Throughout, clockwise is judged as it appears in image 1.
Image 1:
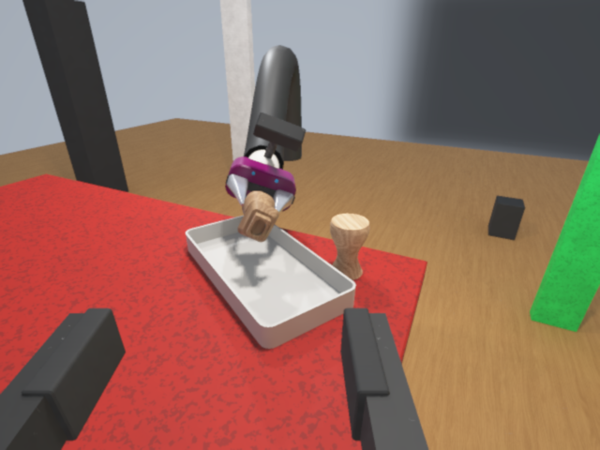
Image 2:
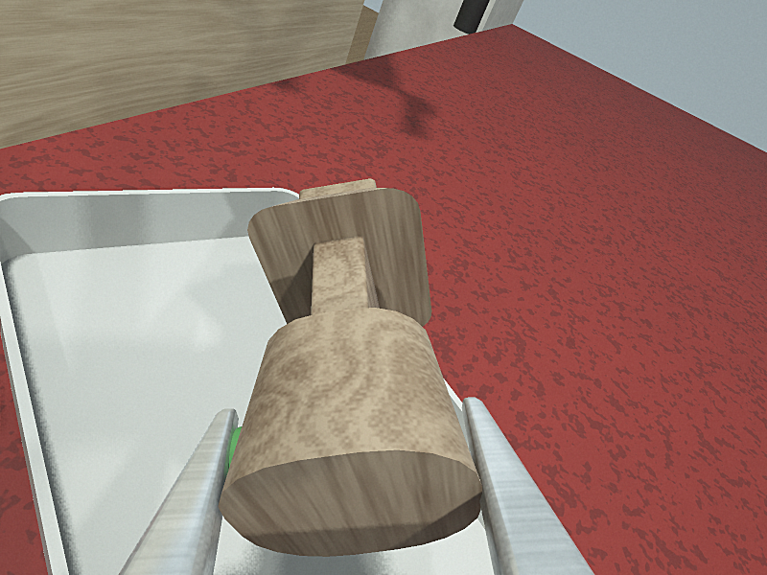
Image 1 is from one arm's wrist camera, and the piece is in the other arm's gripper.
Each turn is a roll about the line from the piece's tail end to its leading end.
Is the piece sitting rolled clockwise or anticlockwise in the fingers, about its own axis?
clockwise
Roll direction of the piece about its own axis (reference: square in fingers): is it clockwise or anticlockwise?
clockwise
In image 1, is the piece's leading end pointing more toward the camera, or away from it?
toward
